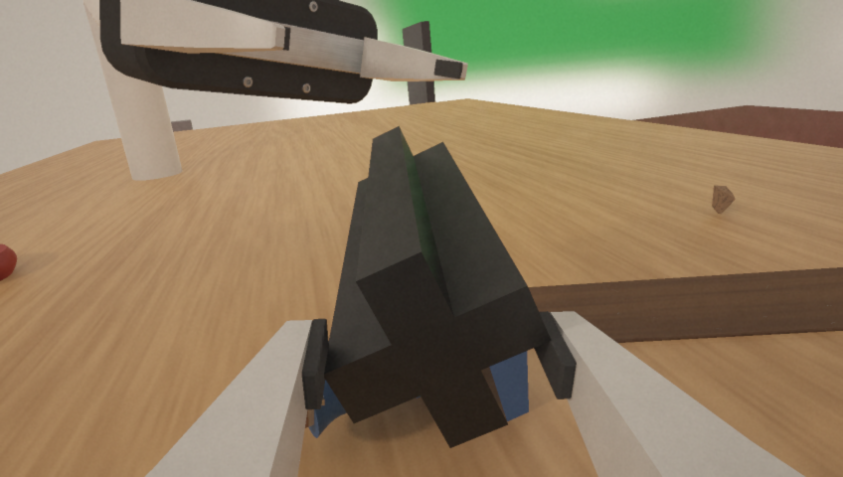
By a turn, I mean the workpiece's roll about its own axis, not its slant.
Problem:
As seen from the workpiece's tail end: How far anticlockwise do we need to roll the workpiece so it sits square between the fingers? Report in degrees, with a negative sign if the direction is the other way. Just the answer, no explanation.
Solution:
-24.8
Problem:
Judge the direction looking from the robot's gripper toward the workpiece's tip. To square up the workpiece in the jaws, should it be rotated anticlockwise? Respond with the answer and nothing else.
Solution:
no
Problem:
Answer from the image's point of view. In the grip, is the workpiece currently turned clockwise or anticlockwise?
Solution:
anticlockwise
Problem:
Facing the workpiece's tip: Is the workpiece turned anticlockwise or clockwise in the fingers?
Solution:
clockwise
